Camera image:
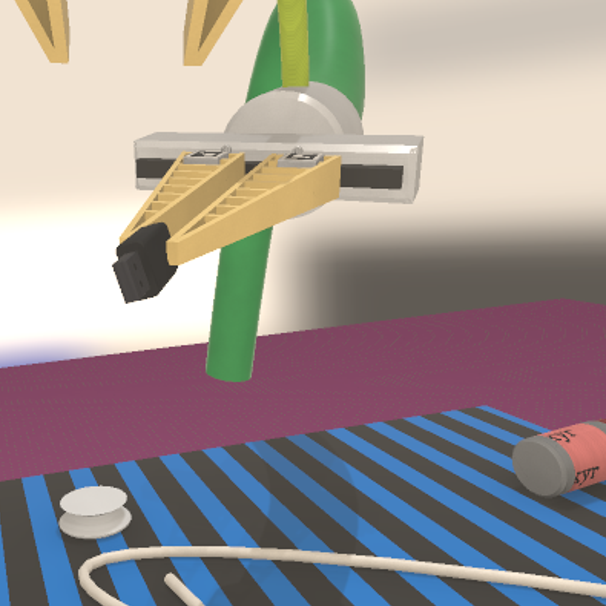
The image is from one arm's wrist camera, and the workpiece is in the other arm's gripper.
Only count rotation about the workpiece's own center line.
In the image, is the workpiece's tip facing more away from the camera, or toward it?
toward

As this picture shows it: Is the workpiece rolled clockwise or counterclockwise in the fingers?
counterclockwise
